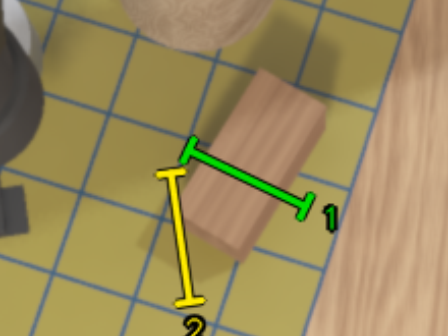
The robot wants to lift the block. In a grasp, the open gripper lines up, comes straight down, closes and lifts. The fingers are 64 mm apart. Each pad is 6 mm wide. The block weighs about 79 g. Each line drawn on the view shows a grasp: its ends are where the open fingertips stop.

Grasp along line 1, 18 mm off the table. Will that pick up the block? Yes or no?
Yes
